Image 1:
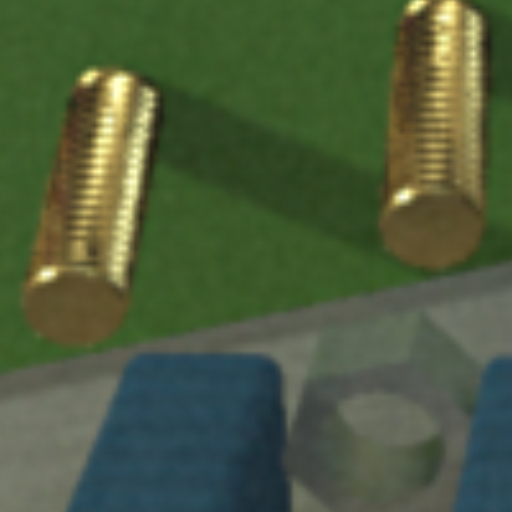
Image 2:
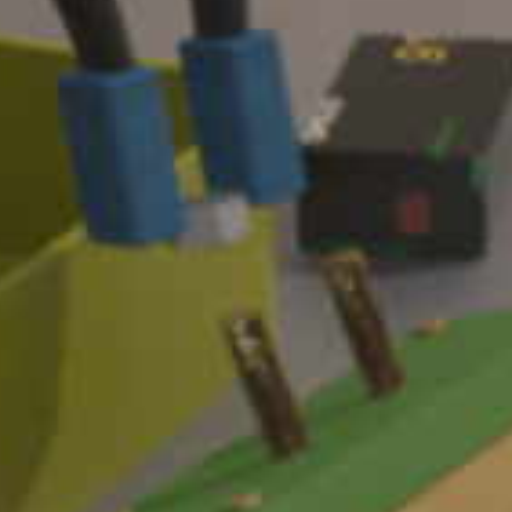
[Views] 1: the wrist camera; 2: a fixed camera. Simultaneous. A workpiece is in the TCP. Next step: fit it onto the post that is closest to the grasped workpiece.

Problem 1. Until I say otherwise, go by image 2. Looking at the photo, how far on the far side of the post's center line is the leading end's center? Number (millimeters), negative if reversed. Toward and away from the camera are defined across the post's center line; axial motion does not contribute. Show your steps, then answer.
Image 2: leading end at (209, 240), post at (239, 313)
Image 1: leading end at (395, 392), post at (432, 230)
Let g be the gap along the axis, d the offset away from image 2's camera, and s the offset to the right in image 2
s ≈ -0.4 mm
In image 2 it looks 9.8 mm out along the axis: 0.99 g + 0.16 d = 9.8
In image 1 it looks 8.7 mm out along the axis: 0.63 g + 0.69 d - 0.36 s = 8.7
Solving: g = 9.3 mm, d = 3.9 mm
Final answer: 3.9
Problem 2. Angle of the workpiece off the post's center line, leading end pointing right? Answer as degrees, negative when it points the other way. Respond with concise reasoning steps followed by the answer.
Leading end at (209, 240)
10 mm back along its center line: (193, 163)
If it were straight, that would be at (181, 165)
The difference has a component of 12.9 px right
At about 8.08 px/mm, that's 12.9 / 8.08 = 1.6 mm
Its tail end leans asin(1.6 / 10) = 9° that way, so its leading end points left
Final answer: -9
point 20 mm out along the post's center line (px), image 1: (417, 484)
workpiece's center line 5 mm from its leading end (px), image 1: (381, 446)
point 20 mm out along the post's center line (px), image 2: (183, 162)
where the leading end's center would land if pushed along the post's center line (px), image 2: (235, 309)
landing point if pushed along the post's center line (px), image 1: (403, 279)
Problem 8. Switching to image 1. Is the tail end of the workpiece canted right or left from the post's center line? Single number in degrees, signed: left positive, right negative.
6
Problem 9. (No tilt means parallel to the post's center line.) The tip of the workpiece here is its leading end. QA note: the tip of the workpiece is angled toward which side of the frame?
Right
